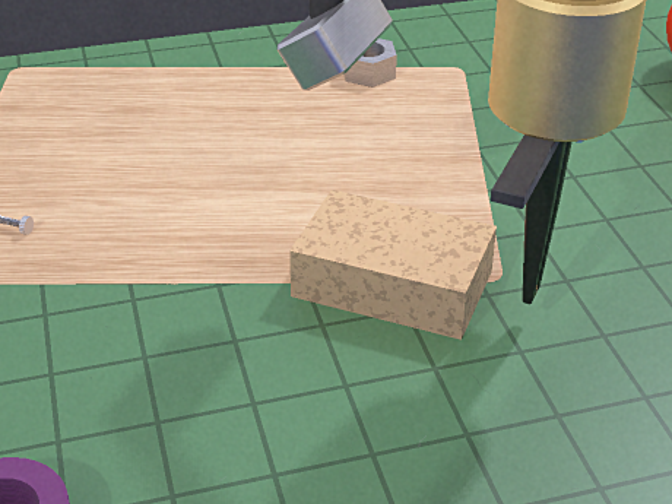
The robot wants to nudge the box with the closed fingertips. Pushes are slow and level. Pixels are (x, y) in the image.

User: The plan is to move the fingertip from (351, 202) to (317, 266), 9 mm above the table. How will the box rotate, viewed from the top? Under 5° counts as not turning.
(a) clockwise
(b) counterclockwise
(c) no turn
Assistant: b

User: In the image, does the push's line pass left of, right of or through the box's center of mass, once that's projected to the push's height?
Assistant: Left of it

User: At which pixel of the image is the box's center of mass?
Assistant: (393, 261)
